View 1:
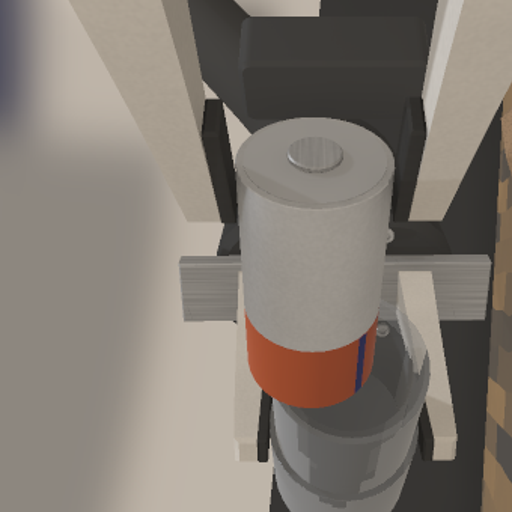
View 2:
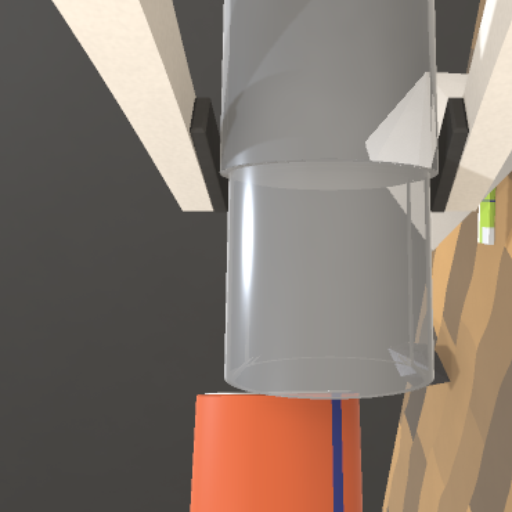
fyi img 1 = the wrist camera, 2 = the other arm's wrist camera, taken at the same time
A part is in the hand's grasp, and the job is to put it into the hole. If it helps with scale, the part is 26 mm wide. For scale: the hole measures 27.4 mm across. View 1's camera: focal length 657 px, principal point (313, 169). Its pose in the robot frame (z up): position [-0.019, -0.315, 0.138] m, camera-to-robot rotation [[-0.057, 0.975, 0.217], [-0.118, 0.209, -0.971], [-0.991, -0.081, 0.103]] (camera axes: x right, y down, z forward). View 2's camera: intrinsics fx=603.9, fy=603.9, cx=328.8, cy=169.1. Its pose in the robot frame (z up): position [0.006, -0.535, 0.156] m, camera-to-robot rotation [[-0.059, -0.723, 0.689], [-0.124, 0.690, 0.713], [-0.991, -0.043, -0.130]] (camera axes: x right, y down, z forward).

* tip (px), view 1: (310, 354)
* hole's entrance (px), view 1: (349, 361)
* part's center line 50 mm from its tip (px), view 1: (315, 157)
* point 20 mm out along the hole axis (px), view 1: (354, 314)
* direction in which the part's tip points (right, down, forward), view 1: [-0.02, 0.80, 0.59]
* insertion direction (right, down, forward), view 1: [0.00, 0.66, 0.75]
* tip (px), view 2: (278, 391)
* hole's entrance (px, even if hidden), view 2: (329, 374)
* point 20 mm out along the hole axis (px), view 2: (329, 504)
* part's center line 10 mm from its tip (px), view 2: (277, 459)
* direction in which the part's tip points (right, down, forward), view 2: [-0.02, -0.94, 0.34]
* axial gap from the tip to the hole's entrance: 2.6 mm
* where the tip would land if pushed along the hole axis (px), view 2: (278, 374)
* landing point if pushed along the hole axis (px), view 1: (310, 359)

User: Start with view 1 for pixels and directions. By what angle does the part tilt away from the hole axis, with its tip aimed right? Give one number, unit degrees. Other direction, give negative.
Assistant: 0

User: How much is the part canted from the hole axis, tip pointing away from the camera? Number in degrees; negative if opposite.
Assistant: -12

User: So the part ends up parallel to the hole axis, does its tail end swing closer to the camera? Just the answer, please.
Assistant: yes

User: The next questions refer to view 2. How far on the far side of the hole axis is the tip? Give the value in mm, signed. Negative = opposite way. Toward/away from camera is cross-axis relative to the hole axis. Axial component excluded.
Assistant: -0.2
